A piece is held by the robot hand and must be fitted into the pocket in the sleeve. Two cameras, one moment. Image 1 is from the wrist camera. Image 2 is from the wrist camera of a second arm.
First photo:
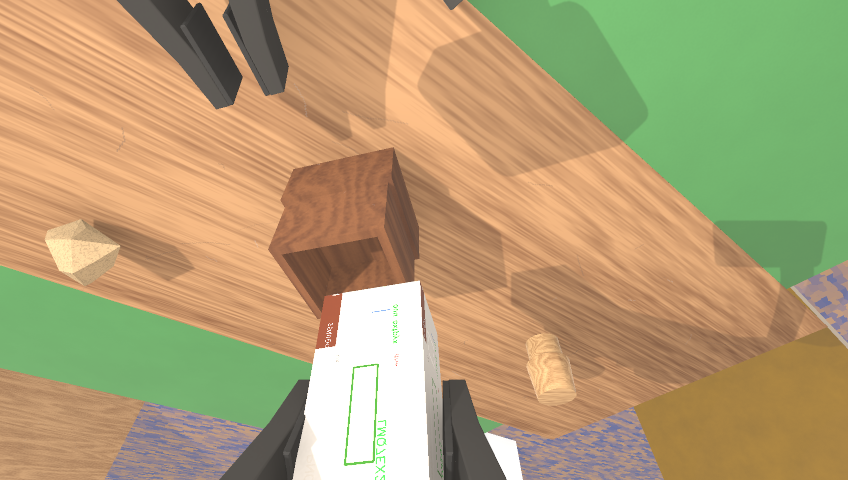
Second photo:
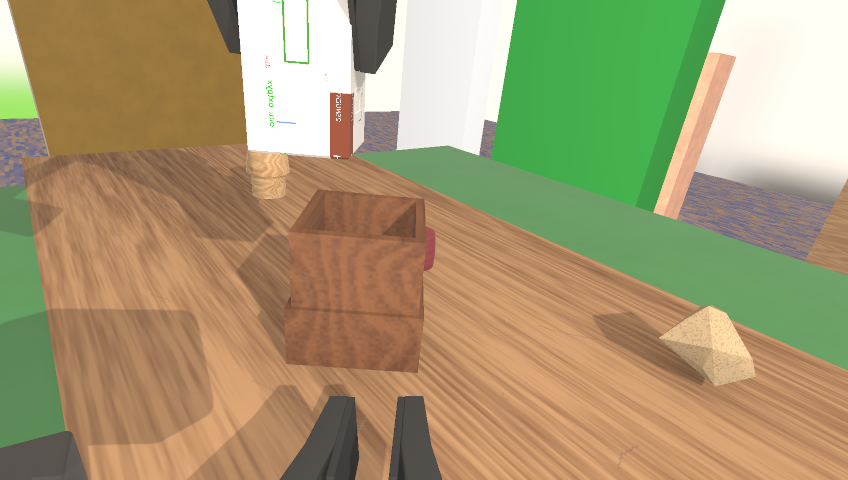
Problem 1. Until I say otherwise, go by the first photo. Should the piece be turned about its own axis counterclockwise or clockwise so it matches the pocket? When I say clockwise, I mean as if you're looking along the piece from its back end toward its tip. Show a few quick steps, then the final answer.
Across its tip, its midline runs from (343, 320) to (426, 307)
Matched to the pocket, that would run from (344, 320) to (426, 306)
So it's rolled about 2° clockwise
Answer: Counterclockwise

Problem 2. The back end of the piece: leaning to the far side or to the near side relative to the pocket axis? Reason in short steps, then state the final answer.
If it were straight, the piece would be seen about 54° from end-on
It's seen about 55° from end-on
Its back end leans 55 - 54 = 1° to the far side, so its tip points to the near side
Answer: Far side

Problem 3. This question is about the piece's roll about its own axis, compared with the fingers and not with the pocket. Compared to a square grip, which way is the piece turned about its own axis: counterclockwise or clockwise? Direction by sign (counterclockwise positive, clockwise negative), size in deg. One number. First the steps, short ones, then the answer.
Across its tip, its midline runs from (343, 320) to (426, 307)
Square in the fingers, that would run from (341, 315) to (427, 311)
So it's rolled about 10° counterclockwise
Answer: 10

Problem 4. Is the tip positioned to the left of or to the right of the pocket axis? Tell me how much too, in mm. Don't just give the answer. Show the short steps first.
Tip at (384, 313), pocket at (346, 278)
Gap along the axis ≈ 24.4 mm
Pushed straight in, it lands at (388, 263)
Its miss has a component of 39.3 px right
Scale that way ≈ 2.5 px/mm
Offset = 39.3 / 2.5 = 15.7 mm
Answer: Right, 15.7 mm

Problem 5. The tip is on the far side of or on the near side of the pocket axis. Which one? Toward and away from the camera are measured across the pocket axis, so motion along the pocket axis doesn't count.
Near side

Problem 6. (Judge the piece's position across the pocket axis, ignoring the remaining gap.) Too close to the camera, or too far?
Too close.

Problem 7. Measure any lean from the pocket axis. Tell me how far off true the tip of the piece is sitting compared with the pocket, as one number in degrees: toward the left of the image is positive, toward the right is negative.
2°

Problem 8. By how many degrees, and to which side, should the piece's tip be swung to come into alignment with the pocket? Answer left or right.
2 degrees, right
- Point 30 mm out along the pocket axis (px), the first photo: (335, 342)
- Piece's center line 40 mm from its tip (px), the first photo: (380, 435)
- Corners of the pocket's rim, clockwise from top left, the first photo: (281, 254), (377, 236), (404, 299), (321, 313)
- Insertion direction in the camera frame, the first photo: [-0.02, -0.68, 0.73]
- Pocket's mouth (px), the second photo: (365, 213)
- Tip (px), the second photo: (311, 147)
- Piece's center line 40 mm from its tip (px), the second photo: (309, 18)
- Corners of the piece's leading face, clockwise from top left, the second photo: (251, 151), (282, 136), (361, 143), (347, 159)
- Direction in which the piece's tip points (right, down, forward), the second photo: [-0.08, 0.92, 0.38]
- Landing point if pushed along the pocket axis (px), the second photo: (312, 213)

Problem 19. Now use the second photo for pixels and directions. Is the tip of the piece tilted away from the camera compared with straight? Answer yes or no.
no

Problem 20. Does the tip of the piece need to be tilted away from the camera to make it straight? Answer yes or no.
yes
